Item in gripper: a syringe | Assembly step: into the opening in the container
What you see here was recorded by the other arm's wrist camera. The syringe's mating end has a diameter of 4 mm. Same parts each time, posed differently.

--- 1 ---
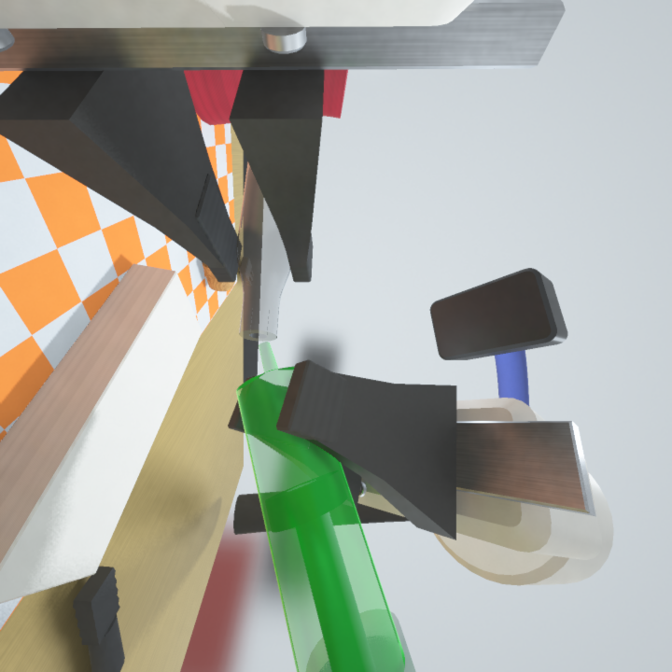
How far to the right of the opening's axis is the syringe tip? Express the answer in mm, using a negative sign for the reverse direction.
1.8

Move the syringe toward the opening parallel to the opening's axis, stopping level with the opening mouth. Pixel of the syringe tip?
[264, 336]

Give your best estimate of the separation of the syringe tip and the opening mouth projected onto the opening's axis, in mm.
2.5 mm

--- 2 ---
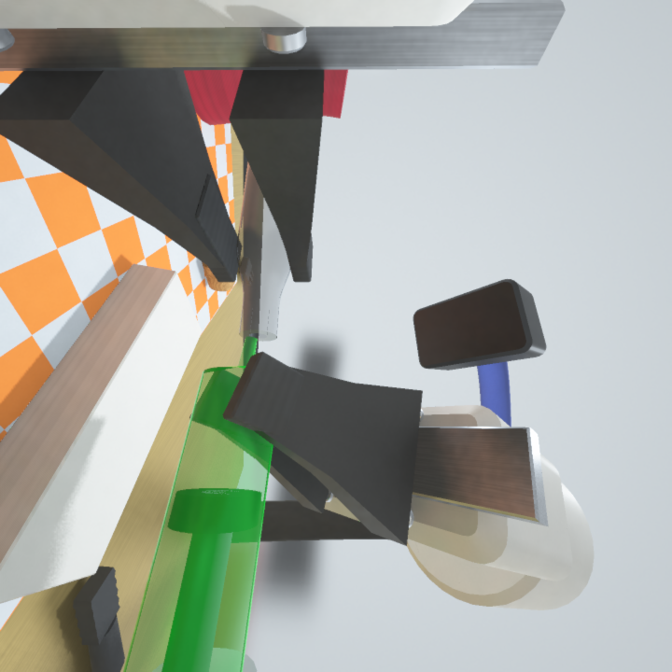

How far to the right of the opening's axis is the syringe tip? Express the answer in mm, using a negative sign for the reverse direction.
-1.9

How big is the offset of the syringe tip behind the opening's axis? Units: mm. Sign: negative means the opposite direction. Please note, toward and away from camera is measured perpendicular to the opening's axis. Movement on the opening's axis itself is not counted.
-0.7

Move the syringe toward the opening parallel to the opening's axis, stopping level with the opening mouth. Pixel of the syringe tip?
[251, 334]

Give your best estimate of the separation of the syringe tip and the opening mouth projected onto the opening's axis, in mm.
1.2 mm

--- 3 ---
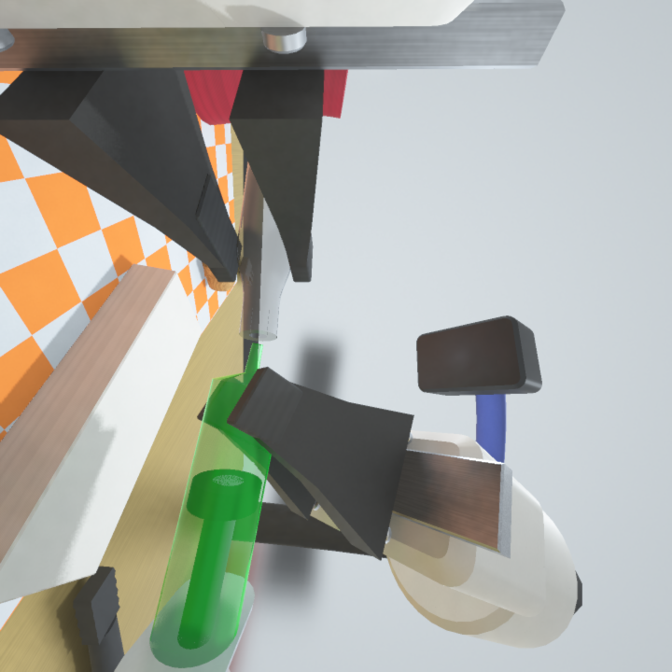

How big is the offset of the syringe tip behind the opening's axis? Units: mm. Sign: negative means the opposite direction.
3.0

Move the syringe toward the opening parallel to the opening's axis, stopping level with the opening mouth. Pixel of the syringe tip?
[258, 338]

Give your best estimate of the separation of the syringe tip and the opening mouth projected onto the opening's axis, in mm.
1.7 mm
